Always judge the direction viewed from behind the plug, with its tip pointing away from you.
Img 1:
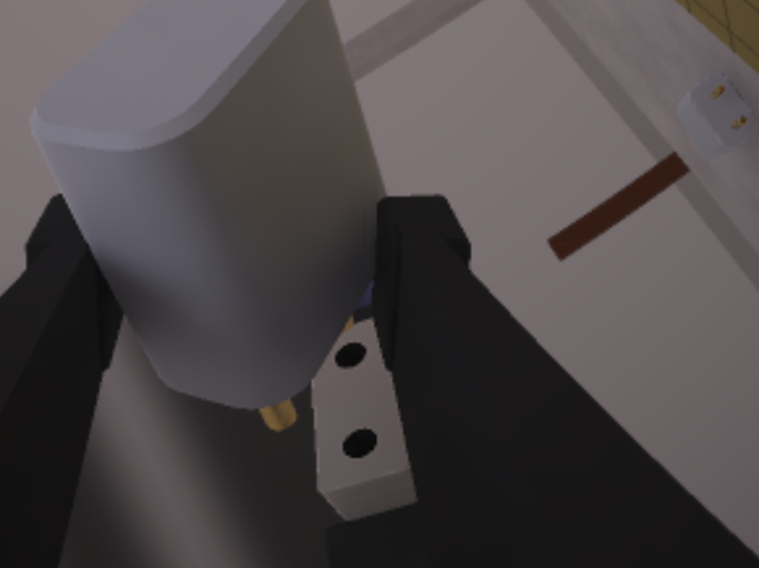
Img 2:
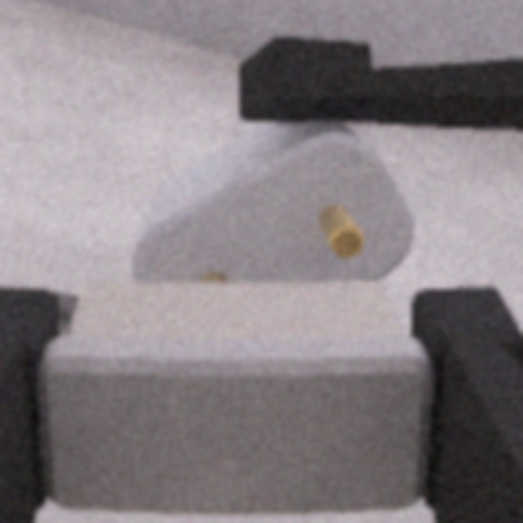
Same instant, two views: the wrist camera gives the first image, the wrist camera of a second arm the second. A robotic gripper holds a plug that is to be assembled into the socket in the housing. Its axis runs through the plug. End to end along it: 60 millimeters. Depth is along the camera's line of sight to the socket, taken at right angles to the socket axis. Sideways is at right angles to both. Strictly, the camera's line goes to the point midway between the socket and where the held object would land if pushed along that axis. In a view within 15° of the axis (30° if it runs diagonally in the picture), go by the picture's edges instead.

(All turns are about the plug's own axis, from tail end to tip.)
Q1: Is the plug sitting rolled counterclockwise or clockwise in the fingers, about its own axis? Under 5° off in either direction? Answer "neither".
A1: Clockwise

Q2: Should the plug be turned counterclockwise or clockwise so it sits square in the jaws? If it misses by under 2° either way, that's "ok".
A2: Counterclockwise
